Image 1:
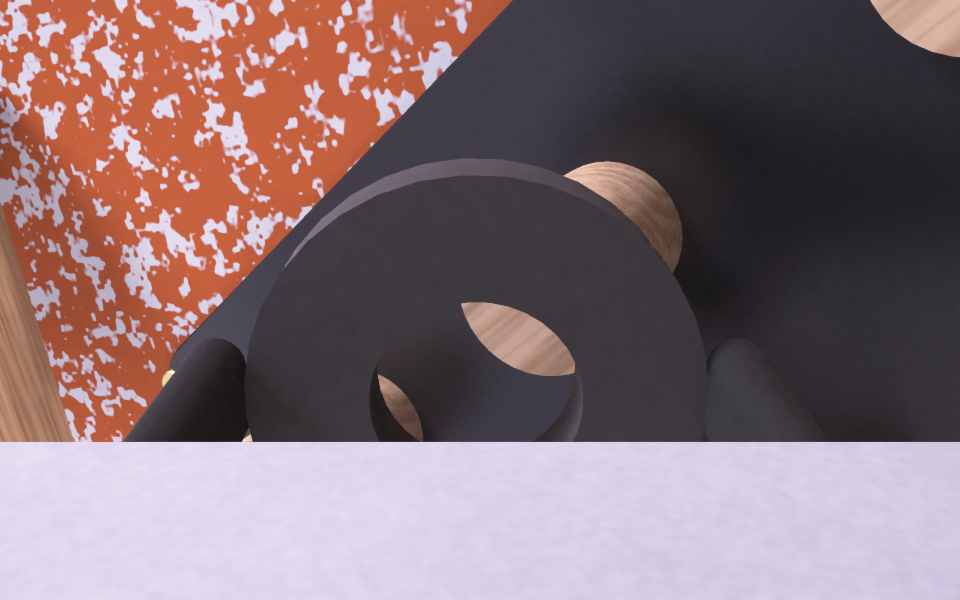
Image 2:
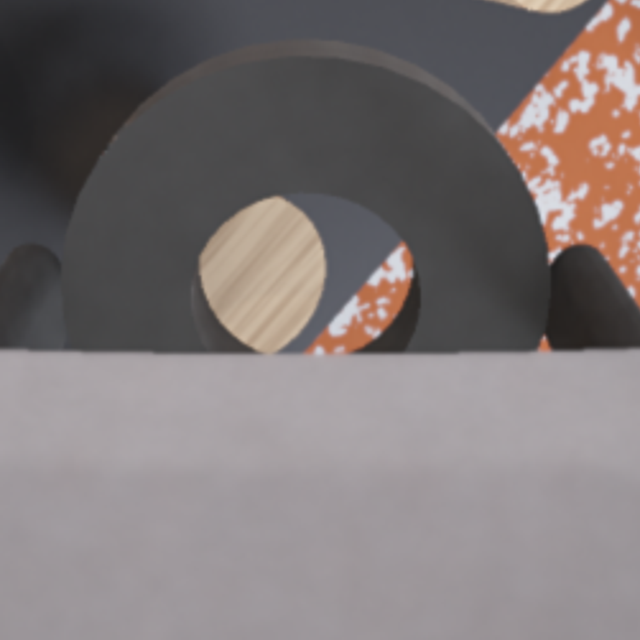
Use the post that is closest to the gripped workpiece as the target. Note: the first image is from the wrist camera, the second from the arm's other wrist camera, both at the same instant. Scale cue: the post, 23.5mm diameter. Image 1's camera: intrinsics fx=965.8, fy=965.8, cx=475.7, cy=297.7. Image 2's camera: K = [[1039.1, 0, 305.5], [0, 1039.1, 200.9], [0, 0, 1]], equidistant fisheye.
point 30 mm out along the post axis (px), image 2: (346, 387)
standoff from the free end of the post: 13 mm
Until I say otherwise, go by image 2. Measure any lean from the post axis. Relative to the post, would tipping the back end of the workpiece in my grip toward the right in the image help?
Yes
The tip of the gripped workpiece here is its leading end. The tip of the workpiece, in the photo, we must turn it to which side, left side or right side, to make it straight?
left
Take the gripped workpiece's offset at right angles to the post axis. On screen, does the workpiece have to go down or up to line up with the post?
Down
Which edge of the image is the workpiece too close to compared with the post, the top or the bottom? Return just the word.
top
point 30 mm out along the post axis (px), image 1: (436, 377)
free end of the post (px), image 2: (240, 282)
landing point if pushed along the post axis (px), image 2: (263, 230)
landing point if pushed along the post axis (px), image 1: (515, 334)
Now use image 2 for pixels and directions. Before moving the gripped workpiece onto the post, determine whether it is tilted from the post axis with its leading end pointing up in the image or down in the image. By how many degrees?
0.2 deg up
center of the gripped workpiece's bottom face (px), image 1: (476, 369)
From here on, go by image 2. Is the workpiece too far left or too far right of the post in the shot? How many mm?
Right, 3 mm
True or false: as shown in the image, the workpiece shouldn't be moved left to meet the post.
False
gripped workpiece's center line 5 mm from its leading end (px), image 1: (476, 386)
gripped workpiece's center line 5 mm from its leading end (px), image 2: (306, 284)
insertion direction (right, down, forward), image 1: [0.41, -0.30, 0.86]
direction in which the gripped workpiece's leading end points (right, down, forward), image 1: [0.00, -0.32, 0.95]
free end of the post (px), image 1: (538, 292)
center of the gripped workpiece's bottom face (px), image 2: (306, 266)
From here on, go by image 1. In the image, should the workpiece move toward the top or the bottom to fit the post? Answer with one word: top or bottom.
top
